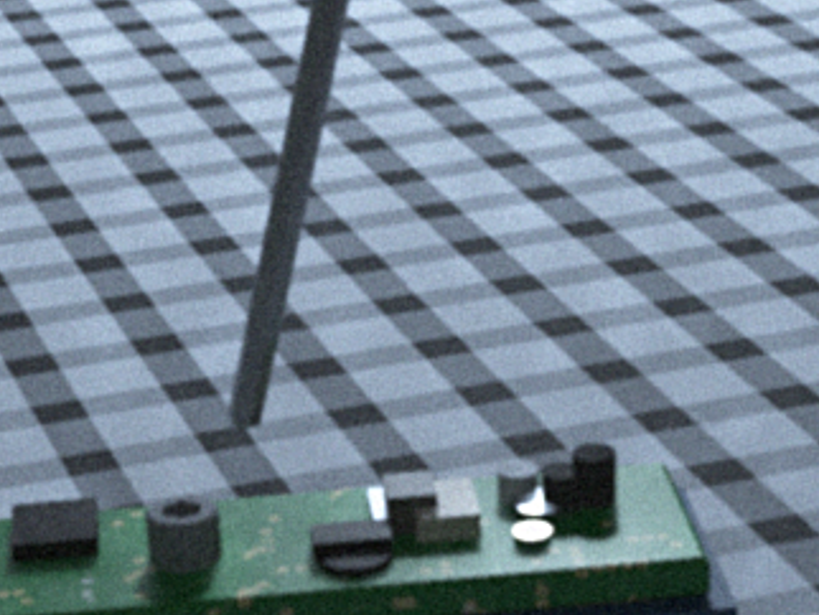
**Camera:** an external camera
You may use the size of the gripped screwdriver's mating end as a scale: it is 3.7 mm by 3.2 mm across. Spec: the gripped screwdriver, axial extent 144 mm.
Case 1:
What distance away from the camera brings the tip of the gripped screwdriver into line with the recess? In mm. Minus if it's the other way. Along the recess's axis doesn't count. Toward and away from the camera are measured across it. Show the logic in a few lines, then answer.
Bottom at (243, 422), recess at (181, 509)
Gap along the axis ≈ 7.7 mm
Pushed straight in, it lands at (248, 489)
Its miss has a component of 14.7 px away from the camera
Scale that way ≈ 3.97 px/mm
Offset = 14.7 / 3.97 = 3.7 mm
So: -3.7
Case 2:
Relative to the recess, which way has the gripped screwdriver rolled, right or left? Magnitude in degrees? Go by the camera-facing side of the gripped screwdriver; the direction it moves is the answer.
Hard to tell from this view: probably between 4° left and 30° right. A closer look or another angle would help.
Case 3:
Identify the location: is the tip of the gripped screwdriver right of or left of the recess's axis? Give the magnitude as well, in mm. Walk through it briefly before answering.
Bottom at (243, 422), recess at (181, 509)
Gap along the axis ≈ 7.7 mm
Pushed straight in, it lands at (248, 489)
Its miss has a component of 68.3 px right
Scale that way ≈ 9.55 px/mm
Offset = 68.3 / 9.55 = 7.2 mm
So: 7.2 mm right
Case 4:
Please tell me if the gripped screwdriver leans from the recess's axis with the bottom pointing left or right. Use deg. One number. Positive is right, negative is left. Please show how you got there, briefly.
Bottom at (243, 422)
30 mm back along its center line: (299, 150)
If it were straight, that would be at (222, 147)
The difference has a component of 77.2 px right
At about 9.98 px/mm, that's 77.2 / 9.98 = 7.7 mm
Its rear end leans asin(7.7 / 30) = 15° that way, so its bottom points left
So: -15
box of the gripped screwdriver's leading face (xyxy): [227, 415, 259, 429]
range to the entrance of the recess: 30.7 cm
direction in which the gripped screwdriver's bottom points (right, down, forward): [-0.20, 0.90, 0.39]
